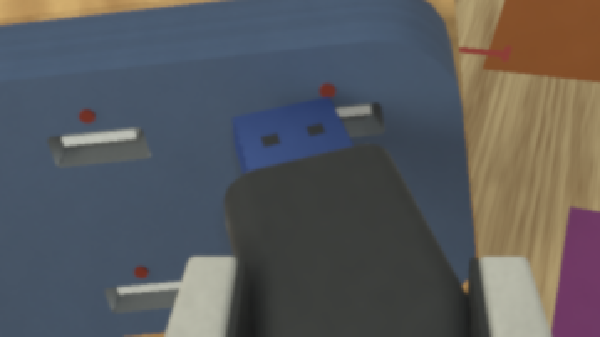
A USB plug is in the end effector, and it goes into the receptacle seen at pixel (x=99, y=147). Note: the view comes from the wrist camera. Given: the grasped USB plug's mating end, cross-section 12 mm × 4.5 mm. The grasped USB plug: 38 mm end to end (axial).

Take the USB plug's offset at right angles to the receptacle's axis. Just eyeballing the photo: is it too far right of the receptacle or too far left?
It's too far right.
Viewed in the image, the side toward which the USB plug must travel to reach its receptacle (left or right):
Left
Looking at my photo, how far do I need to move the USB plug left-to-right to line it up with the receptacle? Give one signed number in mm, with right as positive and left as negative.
-21.0 mm
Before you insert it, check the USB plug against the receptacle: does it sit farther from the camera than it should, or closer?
Closer
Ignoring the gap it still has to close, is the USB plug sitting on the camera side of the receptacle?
Yes
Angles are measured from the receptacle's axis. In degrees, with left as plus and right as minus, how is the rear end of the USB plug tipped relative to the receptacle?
-17°
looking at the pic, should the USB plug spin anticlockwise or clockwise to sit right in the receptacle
anticlockwise
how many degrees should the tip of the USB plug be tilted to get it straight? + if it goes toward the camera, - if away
+8°
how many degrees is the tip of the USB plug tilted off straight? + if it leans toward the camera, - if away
-8°
